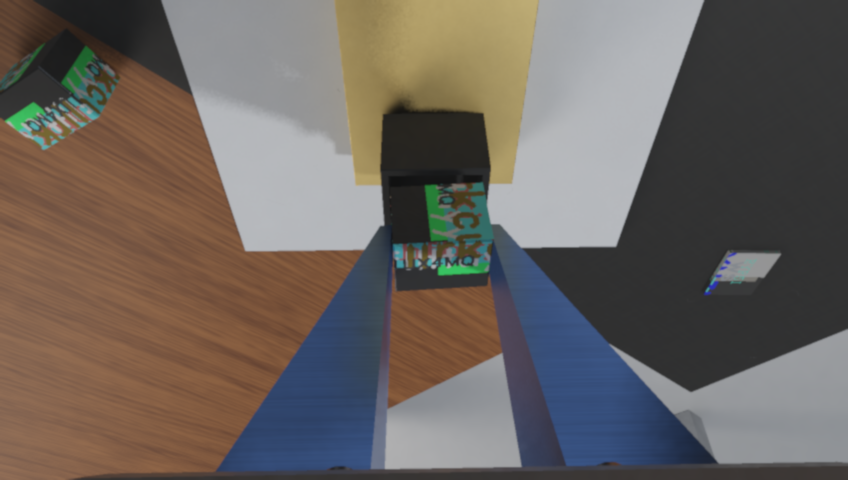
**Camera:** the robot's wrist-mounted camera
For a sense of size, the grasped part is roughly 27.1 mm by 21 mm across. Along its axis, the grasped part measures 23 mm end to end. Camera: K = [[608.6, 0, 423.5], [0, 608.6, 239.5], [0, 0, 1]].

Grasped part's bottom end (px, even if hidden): [435, 208]
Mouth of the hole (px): [435, 201]
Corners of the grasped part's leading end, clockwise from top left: [391, 187], [480, 182], [475, 228], [393, 232]
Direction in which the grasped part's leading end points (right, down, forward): [-0.08, -0.76, 0.65]
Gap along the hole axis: 0.29 cm
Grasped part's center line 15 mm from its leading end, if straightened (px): [437, 245]
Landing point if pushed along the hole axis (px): [435, 202]

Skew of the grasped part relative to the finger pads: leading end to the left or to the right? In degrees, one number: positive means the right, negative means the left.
-3

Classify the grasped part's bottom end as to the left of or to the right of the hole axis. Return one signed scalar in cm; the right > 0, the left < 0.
+0.01

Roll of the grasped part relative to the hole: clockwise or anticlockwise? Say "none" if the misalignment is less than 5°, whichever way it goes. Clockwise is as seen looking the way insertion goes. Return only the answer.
none

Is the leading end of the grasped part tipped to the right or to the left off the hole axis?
Left
